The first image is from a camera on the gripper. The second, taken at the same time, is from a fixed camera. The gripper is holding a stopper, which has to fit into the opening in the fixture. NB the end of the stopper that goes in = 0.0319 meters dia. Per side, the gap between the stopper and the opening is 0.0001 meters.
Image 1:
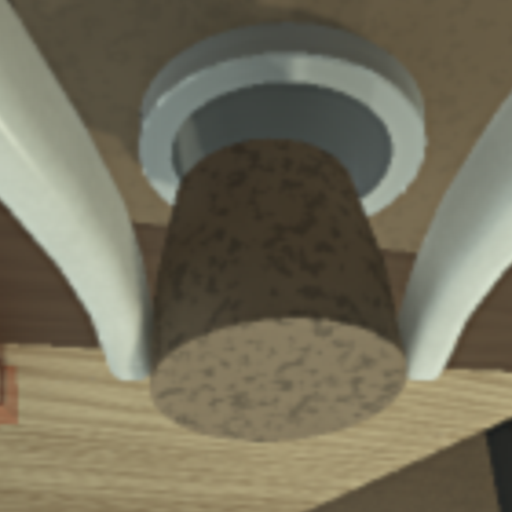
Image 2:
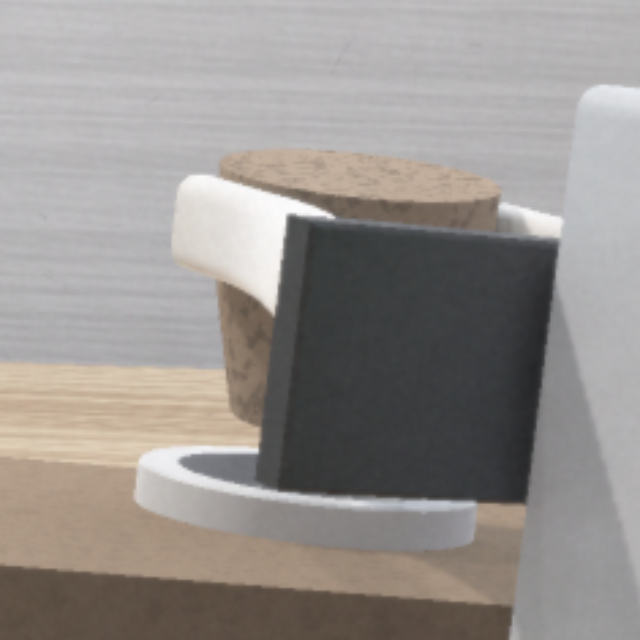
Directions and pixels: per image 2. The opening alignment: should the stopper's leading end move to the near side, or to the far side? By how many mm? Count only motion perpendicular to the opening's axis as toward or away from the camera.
Near side, 1 mm
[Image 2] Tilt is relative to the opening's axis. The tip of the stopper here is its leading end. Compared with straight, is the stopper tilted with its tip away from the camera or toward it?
It's tilted with its tip away from the camera.
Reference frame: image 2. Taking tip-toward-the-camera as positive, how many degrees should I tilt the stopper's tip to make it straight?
6 degrees
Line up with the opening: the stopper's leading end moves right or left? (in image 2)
Left
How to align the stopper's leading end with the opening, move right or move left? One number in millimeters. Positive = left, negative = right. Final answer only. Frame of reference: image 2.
2
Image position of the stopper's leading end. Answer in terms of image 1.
x=264, y=203
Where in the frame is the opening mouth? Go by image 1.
x=281, y=160
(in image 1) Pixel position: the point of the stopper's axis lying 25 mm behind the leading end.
x=276, y=356
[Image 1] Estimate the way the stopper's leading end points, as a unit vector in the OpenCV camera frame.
[-0.06, -0.93, 0.36]
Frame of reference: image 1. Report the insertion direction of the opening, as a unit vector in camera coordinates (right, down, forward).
[0.00, -0.96, 0.28]
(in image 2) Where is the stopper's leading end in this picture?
x=336, y=418
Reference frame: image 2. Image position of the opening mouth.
x=309, y=476
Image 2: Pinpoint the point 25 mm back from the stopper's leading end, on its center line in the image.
x=357, y=214
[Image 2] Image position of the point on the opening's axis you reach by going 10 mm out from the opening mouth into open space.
x=319, y=394
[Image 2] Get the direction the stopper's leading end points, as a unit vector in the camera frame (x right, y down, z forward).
[-0.11, 0.98, 0.18]
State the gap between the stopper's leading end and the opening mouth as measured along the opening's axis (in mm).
7 mm
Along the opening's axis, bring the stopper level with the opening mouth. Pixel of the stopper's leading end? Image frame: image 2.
x=328, y=477
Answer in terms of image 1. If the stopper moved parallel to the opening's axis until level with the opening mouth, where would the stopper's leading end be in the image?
x=264, y=159
